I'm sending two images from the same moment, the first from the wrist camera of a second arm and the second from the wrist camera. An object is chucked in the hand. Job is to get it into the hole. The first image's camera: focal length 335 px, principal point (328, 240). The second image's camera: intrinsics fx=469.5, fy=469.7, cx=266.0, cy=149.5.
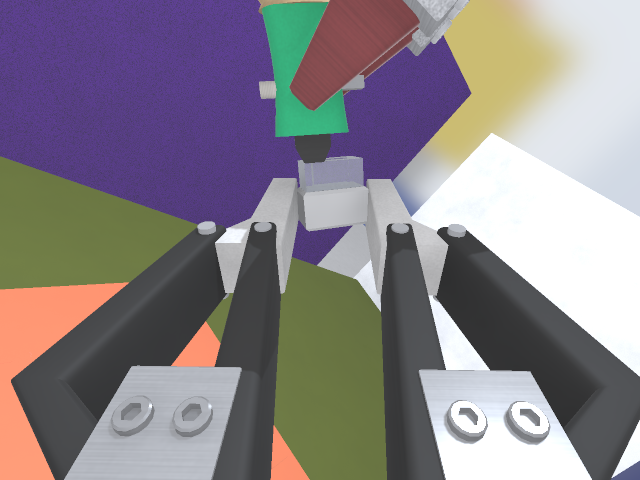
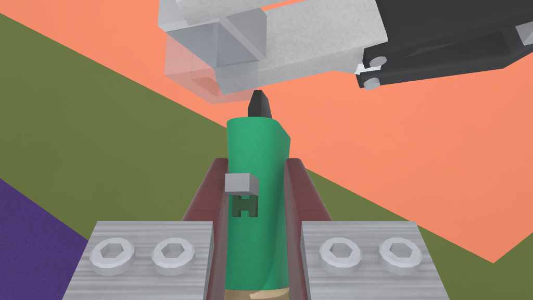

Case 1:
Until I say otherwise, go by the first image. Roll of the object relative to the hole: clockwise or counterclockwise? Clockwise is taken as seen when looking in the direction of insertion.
Clockwise
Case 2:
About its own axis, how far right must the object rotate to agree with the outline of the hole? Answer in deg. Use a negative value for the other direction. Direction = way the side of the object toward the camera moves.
8.8
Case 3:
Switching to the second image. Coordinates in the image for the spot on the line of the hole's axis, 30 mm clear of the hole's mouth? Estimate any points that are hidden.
(208, 219)
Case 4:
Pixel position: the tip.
(261, 94)
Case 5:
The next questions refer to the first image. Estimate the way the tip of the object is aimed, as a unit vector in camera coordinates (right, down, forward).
[0.06, 0.95, 0.32]
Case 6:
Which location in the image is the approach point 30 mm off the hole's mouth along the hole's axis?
(323, 67)
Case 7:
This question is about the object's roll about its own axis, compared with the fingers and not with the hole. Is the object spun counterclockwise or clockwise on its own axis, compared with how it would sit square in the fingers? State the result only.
Counterclockwise
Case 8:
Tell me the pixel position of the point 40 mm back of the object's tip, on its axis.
(304, 24)
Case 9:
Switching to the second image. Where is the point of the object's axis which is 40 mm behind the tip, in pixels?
(257, 269)
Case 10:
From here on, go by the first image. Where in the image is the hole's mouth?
(329, 159)
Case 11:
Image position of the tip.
(314, 162)
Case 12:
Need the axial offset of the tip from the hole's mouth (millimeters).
0.2 mm
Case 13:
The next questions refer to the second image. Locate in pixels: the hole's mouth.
(213, 88)
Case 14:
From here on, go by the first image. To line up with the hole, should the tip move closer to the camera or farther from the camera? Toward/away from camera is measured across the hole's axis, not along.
Farther
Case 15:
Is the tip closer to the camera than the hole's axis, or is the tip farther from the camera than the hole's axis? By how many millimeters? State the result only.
Closer, 10.2 mm
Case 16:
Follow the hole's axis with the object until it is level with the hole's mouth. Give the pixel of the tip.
(314, 163)
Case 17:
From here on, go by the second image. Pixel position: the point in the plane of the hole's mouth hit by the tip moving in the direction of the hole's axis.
(261, 94)
